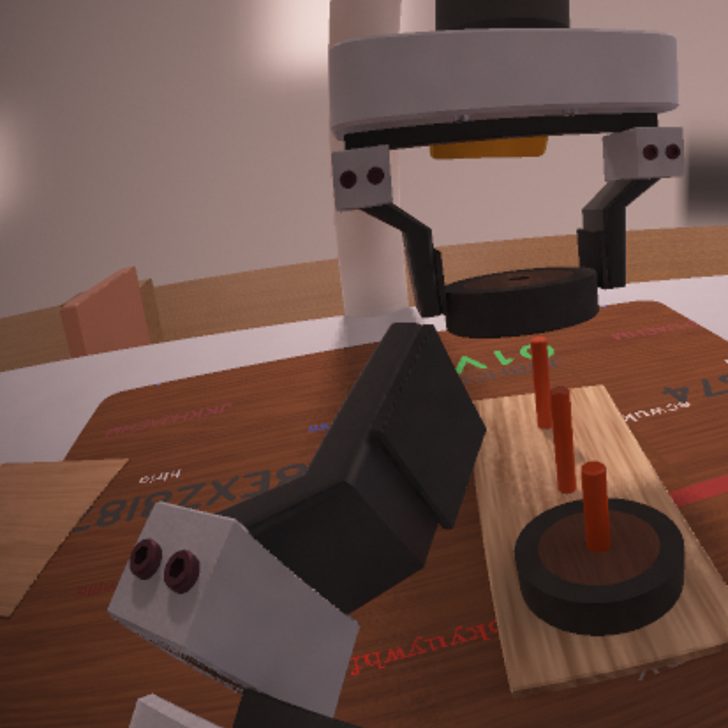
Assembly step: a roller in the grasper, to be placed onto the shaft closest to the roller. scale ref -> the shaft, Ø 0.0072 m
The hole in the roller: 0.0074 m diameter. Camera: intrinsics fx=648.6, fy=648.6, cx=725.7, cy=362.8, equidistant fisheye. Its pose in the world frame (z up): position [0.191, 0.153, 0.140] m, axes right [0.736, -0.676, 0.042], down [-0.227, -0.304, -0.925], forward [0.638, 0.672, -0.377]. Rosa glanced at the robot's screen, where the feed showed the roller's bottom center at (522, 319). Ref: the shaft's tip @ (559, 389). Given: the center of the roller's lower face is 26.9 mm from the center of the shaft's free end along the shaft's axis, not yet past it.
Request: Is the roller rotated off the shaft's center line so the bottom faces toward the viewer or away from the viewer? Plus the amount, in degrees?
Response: Toward, 7°
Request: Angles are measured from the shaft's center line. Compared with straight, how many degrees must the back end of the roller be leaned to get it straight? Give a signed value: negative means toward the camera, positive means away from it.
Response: -7°
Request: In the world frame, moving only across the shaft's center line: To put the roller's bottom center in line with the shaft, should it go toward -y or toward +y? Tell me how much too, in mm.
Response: -y, 3.0 mm
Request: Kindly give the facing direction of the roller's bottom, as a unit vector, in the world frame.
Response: [-0.01, -0.13, -0.99]
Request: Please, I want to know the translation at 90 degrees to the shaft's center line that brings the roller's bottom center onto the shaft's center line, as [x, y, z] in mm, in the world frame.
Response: [10.7, -3.0, 0.0]
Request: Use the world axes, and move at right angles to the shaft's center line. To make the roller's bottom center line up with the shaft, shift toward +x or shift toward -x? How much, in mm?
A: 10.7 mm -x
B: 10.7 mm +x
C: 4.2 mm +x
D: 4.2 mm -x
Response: B
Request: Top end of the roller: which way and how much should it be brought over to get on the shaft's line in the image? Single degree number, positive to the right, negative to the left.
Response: 3°
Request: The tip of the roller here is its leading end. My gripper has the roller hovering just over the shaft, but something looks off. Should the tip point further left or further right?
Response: Further left.
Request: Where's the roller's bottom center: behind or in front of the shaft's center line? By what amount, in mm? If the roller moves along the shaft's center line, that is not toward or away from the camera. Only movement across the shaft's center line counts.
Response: In front, 2.0 mm
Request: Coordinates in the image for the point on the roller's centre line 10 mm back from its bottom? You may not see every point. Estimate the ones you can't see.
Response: (519, 289)
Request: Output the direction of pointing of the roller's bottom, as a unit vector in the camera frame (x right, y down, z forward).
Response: [0.04, 0.96, 0.28]
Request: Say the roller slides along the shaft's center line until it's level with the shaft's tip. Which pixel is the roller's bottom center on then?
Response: (528, 394)
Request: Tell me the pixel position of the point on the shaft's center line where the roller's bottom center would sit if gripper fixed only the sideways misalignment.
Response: (555, 315)
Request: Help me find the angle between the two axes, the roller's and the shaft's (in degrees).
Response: 8°
